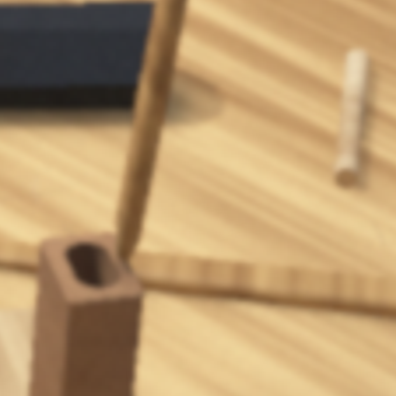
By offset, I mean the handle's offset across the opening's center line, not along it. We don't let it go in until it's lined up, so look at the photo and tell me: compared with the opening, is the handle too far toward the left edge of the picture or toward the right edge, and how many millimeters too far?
Toward the right edge, 4.6 mm

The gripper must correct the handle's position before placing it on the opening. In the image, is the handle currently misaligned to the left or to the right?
To the right

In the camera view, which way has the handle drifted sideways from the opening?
To the right

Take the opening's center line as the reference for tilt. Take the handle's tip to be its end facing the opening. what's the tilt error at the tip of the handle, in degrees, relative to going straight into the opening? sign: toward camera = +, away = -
+5°

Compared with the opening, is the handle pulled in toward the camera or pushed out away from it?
Pushed out

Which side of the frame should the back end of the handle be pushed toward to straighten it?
Left

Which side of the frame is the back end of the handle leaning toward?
Right

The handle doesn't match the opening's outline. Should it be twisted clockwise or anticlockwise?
anticlockwise
